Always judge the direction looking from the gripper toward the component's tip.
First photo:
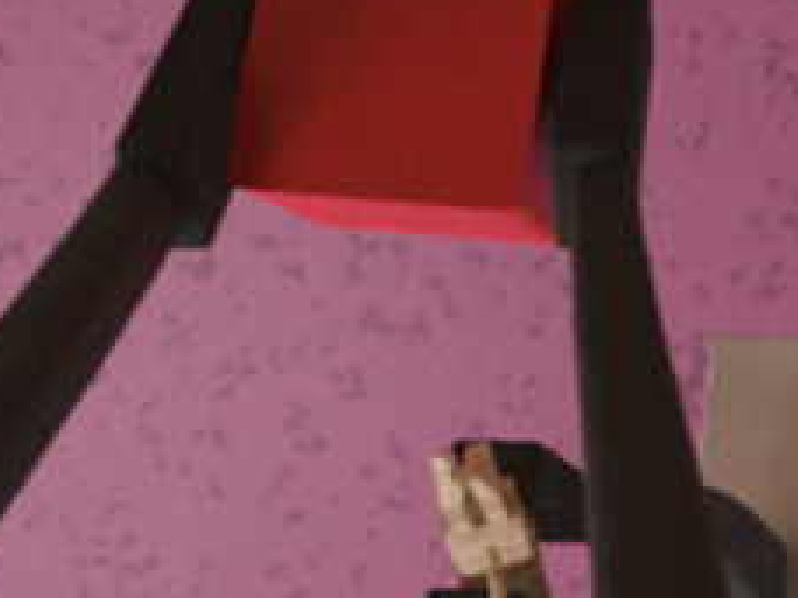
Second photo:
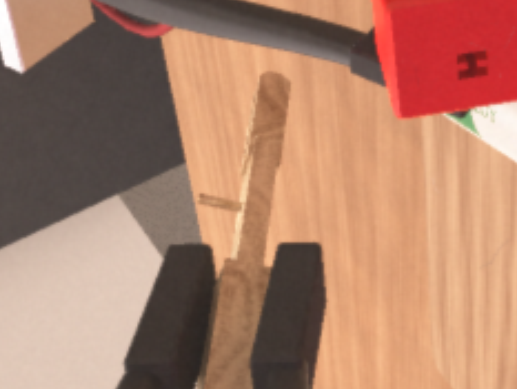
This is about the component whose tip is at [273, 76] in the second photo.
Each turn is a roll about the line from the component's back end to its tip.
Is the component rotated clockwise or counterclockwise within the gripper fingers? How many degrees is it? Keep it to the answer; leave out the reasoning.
21.4 degrees clockwise

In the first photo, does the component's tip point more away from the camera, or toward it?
toward
